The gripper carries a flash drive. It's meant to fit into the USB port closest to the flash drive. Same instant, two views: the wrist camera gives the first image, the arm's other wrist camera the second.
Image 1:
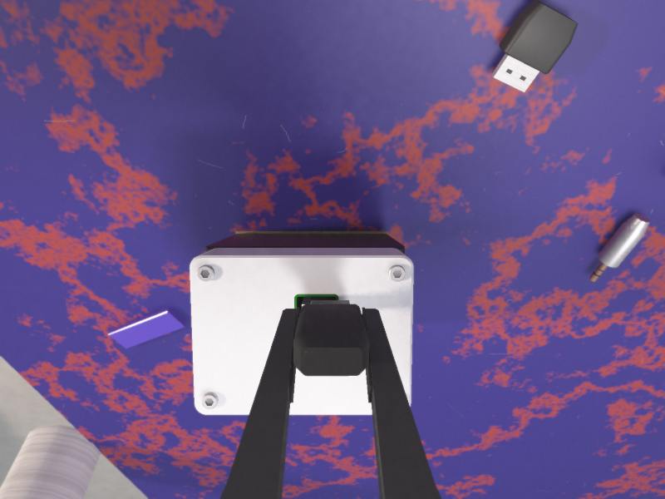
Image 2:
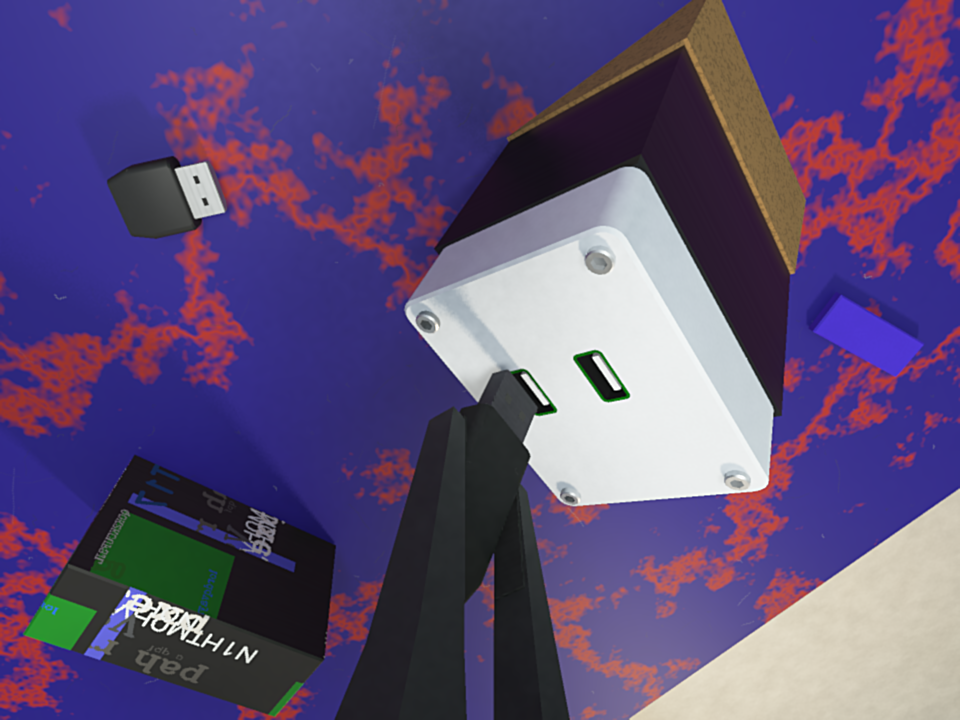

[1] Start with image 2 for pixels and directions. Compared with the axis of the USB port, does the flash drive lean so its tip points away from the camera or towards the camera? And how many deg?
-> 0 deg
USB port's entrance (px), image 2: [530, 393]

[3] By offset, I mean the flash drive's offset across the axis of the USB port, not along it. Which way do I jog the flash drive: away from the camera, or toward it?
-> away

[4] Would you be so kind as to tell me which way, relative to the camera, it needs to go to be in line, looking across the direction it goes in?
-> Away from the camera
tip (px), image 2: [515, 390]
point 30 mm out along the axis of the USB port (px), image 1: [312, 332]
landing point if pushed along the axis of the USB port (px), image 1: [330, 304]
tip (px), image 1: [330, 307]
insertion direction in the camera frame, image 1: [0.00, -0.11, 0.99]
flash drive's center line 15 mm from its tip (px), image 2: [491, 443]
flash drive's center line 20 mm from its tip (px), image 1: [330, 325]
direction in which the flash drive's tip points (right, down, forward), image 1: [-0.01, -0.12, 0.99]
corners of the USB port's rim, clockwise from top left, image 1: [296, 296], [336, 296], [336, 312], [296, 312]
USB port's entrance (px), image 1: [316, 304]
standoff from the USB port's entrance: 3.3 mm
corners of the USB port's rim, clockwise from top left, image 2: [505, 375], [524, 370], [555, 410], [536, 414]
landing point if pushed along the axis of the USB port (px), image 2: [520, 379]

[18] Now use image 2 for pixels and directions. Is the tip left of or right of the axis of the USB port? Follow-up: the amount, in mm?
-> 3.3 mm left

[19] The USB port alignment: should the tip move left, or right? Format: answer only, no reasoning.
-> right
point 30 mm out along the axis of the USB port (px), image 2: [483, 505]
